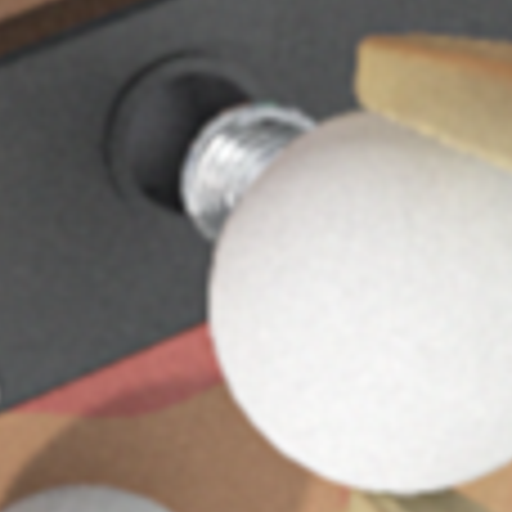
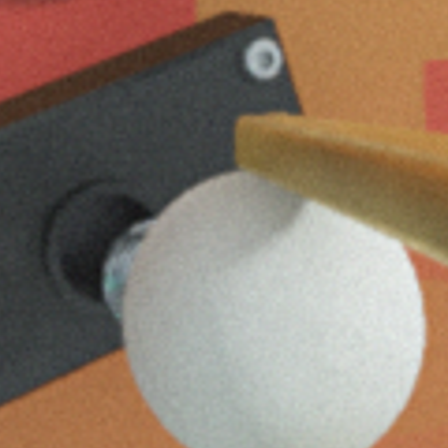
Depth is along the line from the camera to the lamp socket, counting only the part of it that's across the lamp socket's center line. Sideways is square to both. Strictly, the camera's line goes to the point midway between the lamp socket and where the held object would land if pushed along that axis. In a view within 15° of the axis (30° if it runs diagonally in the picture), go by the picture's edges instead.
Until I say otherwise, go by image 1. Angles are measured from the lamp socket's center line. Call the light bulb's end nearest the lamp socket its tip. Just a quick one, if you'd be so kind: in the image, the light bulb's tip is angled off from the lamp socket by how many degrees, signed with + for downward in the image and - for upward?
-5.7°
